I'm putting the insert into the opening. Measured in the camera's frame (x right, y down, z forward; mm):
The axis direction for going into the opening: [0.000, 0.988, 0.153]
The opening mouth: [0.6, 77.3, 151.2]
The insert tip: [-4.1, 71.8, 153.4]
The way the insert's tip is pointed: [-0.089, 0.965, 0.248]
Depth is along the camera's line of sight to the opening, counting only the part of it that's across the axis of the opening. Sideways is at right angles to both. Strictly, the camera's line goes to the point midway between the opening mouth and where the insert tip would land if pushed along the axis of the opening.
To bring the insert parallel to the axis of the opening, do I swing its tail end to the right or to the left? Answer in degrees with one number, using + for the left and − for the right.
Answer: 5.0

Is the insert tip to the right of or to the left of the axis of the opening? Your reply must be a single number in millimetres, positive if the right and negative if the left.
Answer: -4.6

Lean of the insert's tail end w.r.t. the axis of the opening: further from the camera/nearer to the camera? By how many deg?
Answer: 5.7° nearer

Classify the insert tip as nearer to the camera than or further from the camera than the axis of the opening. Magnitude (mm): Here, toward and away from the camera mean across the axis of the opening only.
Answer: 3.0 mm further
